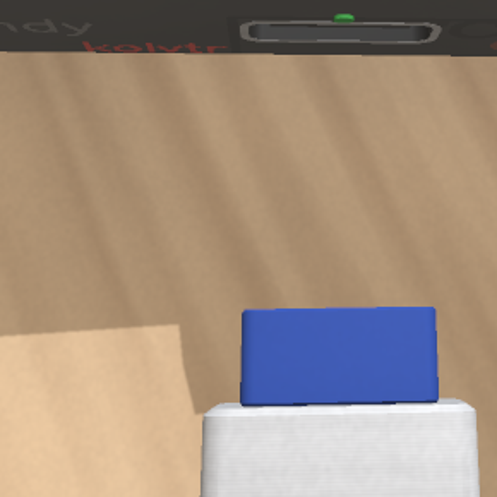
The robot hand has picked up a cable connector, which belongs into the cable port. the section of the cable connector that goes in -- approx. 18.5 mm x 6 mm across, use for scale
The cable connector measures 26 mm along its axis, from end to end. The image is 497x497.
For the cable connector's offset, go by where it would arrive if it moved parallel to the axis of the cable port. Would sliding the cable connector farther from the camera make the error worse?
Yes
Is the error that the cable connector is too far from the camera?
Yes
